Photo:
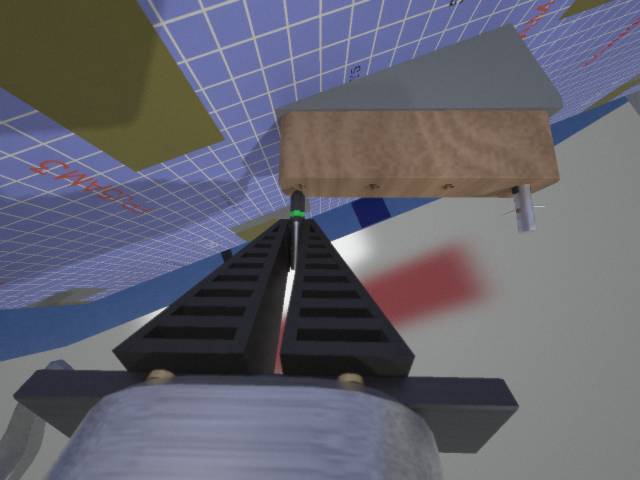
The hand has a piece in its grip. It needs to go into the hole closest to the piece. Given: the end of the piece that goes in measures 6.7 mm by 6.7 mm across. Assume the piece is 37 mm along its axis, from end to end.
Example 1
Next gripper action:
It's lined up and straight, so slide it straight in.

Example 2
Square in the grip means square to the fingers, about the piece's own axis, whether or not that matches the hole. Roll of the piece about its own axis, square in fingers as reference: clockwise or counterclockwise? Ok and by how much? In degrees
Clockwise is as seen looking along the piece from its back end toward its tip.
Hard to tell from this view: probably between 6° clockwise and 27° counterclockwise. I'd look again from closer, or from another side.

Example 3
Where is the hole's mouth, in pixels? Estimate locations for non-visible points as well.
(298, 186)

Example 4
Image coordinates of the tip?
(298, 191)

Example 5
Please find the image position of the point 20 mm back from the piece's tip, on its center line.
(297, 232)

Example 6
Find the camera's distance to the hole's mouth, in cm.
12.4 cm

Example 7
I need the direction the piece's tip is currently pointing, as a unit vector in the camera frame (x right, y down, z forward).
[0.01, -0.98, 0.19]

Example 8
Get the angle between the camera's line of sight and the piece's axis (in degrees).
69

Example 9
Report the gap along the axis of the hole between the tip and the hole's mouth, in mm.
2

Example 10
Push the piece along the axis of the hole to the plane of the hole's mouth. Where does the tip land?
(298, 186)

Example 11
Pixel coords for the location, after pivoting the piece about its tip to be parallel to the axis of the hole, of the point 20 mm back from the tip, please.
(297, 232)
